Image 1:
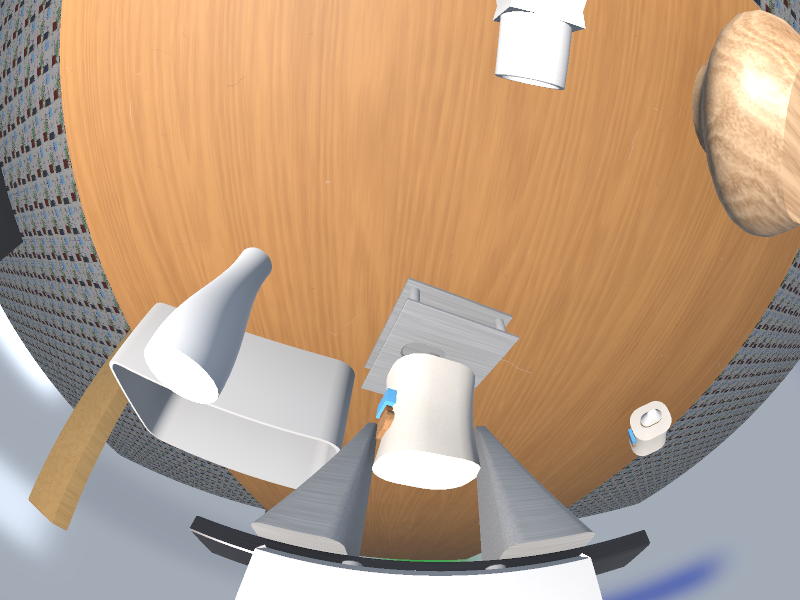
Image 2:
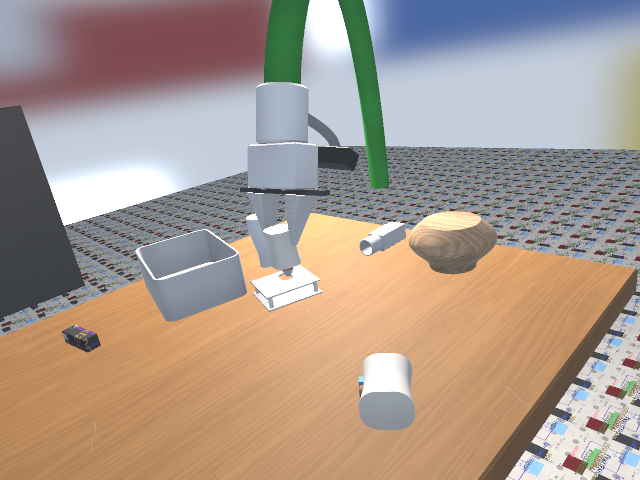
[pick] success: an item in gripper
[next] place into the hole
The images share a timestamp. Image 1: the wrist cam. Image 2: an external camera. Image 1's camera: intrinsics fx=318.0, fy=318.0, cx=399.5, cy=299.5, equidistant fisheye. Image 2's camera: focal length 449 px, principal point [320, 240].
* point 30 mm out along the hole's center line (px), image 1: [423, 405]
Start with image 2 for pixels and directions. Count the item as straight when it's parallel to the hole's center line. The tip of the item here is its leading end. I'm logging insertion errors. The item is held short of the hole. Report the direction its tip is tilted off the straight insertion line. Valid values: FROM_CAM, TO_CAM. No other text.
TO_CAM
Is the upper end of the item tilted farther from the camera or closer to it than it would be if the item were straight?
farther
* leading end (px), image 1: [431, 356]
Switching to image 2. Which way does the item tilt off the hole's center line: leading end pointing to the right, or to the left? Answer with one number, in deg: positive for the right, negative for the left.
1
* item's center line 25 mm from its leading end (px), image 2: [284, 256]
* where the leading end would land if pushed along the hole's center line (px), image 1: [431, 354]
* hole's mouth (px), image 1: [423, 355]
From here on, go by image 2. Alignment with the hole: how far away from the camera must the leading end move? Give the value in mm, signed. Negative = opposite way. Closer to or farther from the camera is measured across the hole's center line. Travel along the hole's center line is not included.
2
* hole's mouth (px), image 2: [285, 276]
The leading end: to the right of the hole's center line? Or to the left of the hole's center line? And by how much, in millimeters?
3 mm right
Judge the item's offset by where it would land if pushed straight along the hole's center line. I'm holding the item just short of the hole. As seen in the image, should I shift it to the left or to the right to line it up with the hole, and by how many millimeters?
To the left, 3 mm
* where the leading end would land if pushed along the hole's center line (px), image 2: [288, 276]
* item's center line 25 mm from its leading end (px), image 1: [429, 398]
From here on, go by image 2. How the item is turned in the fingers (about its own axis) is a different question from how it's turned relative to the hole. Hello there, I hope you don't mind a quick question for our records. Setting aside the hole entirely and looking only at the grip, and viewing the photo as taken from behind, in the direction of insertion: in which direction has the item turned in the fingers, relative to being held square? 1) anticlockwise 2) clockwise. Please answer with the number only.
2
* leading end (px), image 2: [288, 275]
